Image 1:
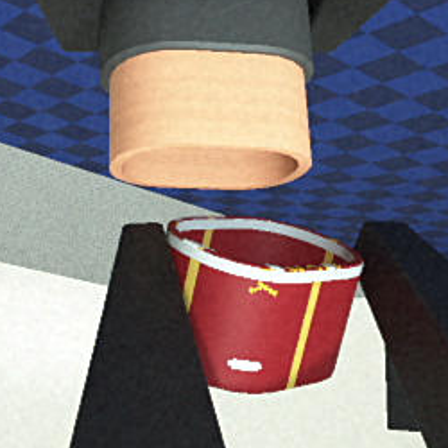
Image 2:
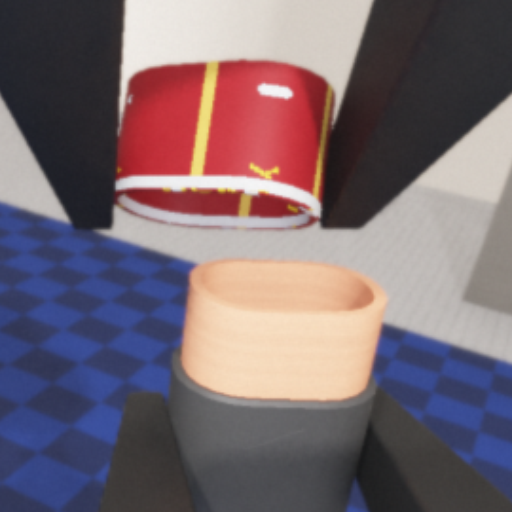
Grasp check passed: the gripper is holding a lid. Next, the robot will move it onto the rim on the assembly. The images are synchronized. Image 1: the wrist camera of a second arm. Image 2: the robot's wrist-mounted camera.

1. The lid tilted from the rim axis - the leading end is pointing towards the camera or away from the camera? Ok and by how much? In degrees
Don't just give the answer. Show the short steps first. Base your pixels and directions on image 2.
If it were straight, the lid would be seen about 72° from end-on
It's seen about 104° from end-on
Its back end leans 104 - 72 = 32° away from the camera, so its leading end points towards the camera
So: towards, 32 degrees
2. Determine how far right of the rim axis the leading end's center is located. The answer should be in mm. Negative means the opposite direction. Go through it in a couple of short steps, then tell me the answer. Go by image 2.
Leading end at [211, 211], rim at [286, 285]
Gap along the axis ≈ 7.6 mm
Pushed straight on, it lands at [205, 260]
Its miss has a component of 83.8 px left
Scale that way ≈ 7.08 px/mm
Offset = 83.8 / 7.08 = 11.8 mm
So: -11.8
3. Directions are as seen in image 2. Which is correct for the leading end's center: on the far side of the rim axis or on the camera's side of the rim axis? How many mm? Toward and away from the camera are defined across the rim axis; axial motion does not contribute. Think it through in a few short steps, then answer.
Image 2: leading end at [211, 211], rim at [286, 285]
Image 1: leading end at [266, 239], rim at [208, 168]
Let g be the gap along the axis, d the offset away from image 2's camera, and s the offset to the right in image 2
s ≈ -11.8 mm
In image 2 it looks 8.9 mm out along the axis: 0.93 g + 0.38 d + 0.02 s = 8.9
In image 1 it looks 7.7 mm across the axis (right is positive): -0.48 d - 0.88 s = 7.7
Solving: g = 7.5 mm, d = 5.6 mm
So: far side, 5.6 mm
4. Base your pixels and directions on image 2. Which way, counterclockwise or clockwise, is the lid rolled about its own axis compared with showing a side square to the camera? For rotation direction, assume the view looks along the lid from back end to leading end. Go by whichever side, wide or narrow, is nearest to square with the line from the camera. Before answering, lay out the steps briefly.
Across its leading end, its midline runs from [118, 208] to [316, 214]
Square to the camera, that would run from [108, 198] to [317, 224]
So it's rolled about 21° clockwise
So: clockwise
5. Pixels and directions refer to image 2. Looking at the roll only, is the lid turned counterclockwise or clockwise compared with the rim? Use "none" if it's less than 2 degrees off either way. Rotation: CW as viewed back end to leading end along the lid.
clockwise
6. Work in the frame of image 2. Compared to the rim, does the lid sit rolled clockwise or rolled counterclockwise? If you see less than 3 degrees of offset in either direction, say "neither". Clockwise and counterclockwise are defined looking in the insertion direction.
clockwise
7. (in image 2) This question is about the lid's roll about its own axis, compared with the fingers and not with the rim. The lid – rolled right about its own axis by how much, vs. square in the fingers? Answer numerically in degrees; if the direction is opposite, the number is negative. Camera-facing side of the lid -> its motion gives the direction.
-29
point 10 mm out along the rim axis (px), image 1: [211, 241]
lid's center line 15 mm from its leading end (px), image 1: [242, 335]
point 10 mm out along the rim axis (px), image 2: [298, 216]
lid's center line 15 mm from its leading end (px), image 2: [226, 110]
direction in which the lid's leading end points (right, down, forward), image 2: [-0.15, 0.99, -0.06]
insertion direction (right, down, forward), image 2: [-0.04, 0.89, 0.46]
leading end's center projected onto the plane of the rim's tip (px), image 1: [262, 189]
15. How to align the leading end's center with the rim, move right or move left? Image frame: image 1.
left
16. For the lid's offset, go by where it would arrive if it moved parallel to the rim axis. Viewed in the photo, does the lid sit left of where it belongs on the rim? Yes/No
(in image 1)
No
